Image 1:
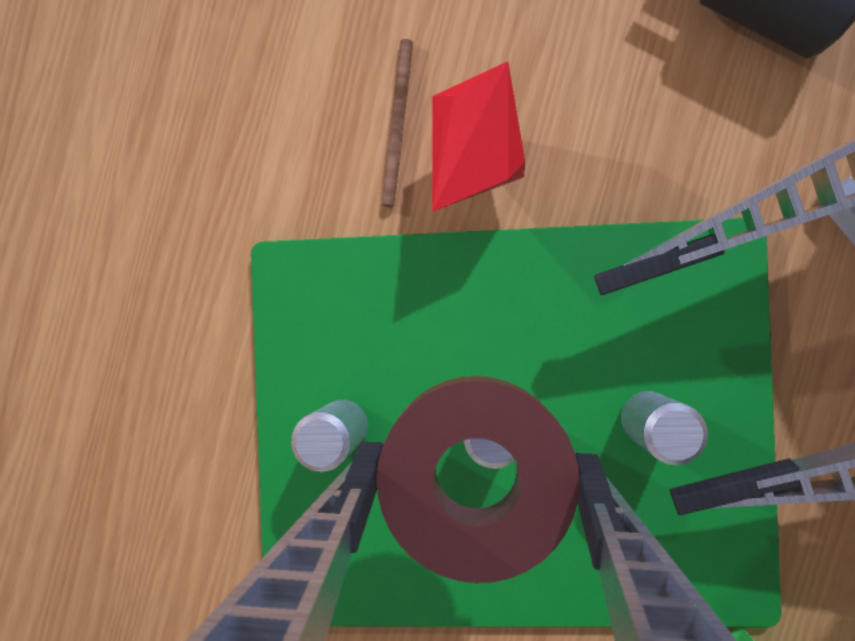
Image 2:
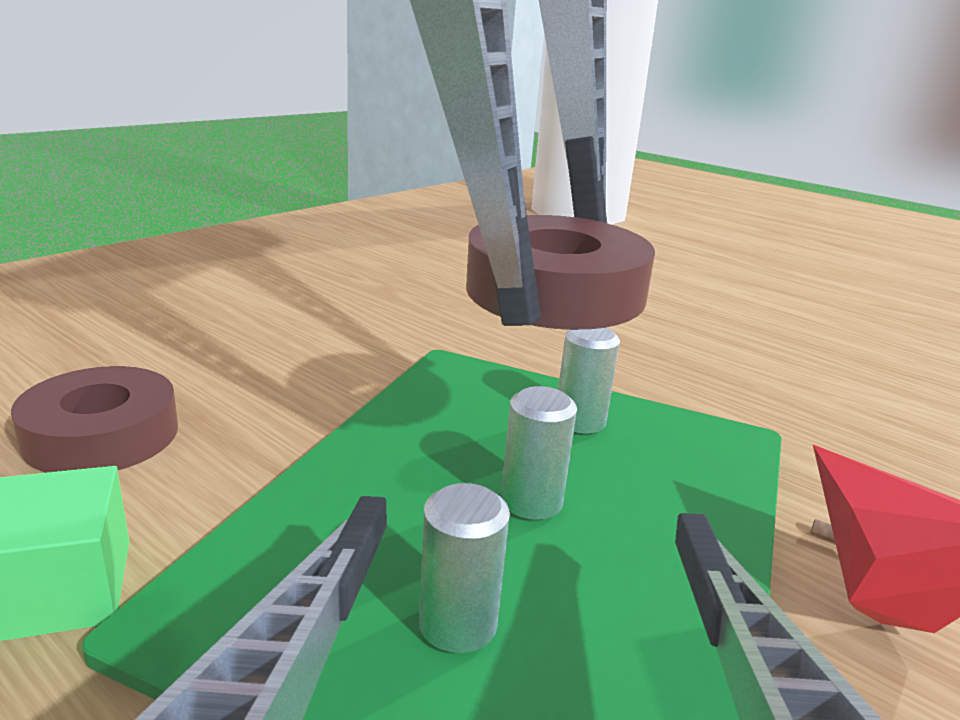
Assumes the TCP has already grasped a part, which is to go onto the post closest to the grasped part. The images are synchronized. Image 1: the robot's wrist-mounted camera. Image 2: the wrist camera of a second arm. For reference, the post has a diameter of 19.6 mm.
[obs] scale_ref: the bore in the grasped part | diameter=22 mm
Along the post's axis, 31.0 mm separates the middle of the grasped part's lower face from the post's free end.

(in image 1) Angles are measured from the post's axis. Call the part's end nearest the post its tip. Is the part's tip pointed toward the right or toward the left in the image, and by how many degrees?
Toward the left, 2°
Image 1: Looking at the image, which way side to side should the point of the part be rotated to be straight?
Right
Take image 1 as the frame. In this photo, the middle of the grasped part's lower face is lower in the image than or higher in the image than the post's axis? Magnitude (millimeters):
lower, 2.3 mm
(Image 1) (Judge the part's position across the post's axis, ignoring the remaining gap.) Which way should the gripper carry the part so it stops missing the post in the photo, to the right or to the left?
It should carry it to the right.
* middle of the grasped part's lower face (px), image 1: (476, 468)
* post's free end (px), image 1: (494, 439)
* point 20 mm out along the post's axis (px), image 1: (495, 452)
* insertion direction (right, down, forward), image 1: [0.08, 0.00, 1.00]
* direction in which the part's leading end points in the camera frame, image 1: [0.05, 0.00, 1.00]
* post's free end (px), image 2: (544, 398)
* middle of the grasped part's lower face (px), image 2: (555, 292)
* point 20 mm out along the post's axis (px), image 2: (552, 336)
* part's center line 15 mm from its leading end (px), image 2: (560, 241)
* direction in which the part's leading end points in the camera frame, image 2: [-0.05, 0.89, 0.45]
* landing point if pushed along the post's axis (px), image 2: (543, 389)
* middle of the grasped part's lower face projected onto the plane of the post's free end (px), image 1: (476, 446)
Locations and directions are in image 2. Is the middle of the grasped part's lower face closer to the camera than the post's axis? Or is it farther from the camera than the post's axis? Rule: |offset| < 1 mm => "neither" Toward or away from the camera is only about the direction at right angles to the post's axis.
farther
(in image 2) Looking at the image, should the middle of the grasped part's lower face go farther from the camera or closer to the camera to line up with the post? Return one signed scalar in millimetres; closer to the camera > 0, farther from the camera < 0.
+5.9
